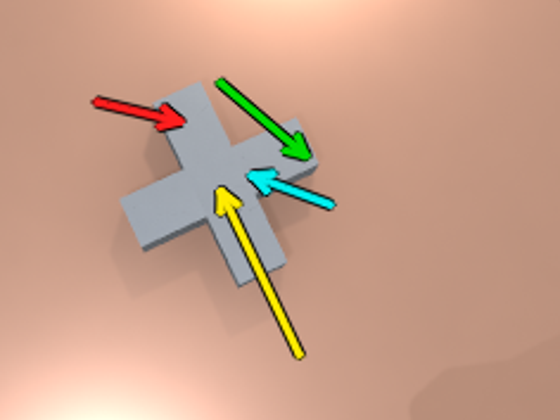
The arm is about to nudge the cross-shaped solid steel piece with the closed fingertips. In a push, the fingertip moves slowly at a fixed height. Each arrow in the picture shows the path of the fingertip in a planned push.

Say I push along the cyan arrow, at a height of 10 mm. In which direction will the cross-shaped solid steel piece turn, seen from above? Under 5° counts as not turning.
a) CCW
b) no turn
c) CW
a
